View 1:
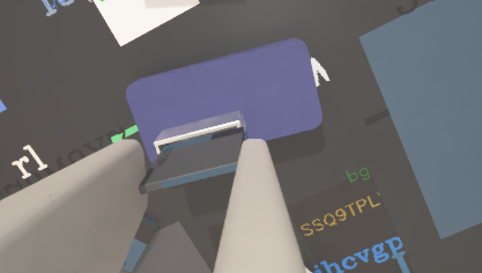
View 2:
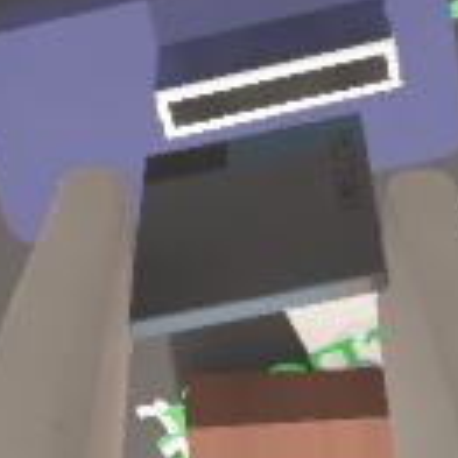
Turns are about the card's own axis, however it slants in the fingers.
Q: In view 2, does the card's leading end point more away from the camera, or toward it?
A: away

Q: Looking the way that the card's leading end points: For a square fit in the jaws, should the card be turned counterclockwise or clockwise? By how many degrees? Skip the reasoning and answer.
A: clockwise, 14.0 degrees

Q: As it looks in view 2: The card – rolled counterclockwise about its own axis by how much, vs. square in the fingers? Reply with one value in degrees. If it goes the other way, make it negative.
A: 14.0

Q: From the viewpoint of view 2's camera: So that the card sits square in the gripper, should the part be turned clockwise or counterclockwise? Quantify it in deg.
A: clockwise, 14.0 degrees
